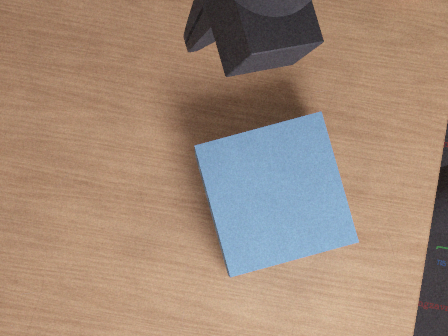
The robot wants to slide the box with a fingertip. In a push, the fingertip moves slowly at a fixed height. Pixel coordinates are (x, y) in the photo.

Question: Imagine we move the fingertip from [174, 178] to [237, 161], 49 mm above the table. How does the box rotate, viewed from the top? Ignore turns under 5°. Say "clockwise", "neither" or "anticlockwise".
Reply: clockwise
